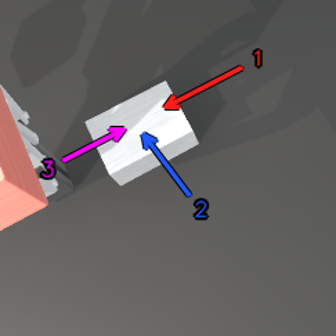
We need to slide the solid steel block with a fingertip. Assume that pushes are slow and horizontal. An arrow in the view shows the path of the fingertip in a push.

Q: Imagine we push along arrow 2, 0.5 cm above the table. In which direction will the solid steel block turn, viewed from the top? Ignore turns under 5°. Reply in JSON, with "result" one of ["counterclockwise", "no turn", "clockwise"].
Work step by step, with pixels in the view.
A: The push goes from [188, 194] to [144, 135].
In the view, it goes mostly up.
The center of mass is at [143, 133]. Projected to the push's height, it's at [146, 137].
The push's line passes through the center of mass.
Pushing up, through the center of mass, slides it with almost no turn.
Answer: {"result": "no turn"}
